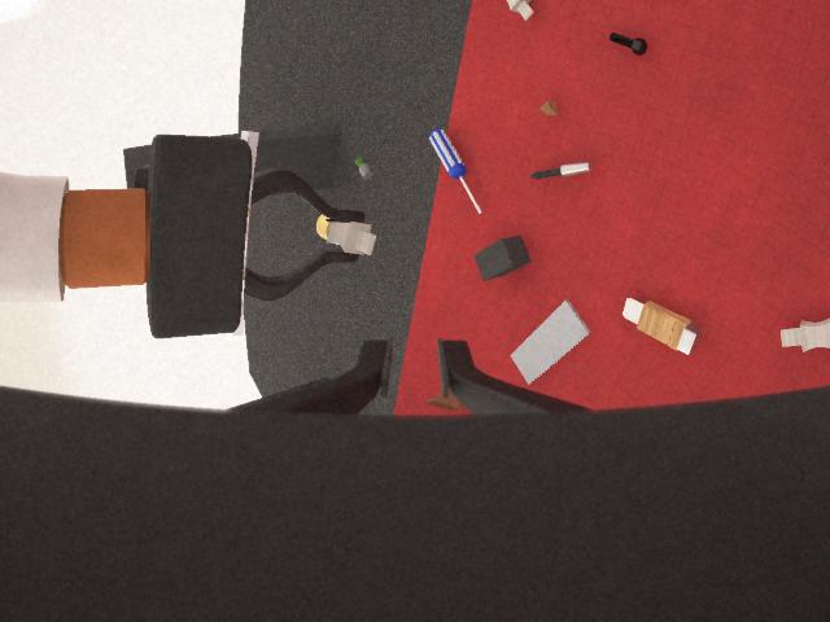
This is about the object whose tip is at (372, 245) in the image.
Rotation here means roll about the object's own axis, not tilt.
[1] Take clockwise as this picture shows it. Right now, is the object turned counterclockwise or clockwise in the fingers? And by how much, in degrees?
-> 7° clockwise
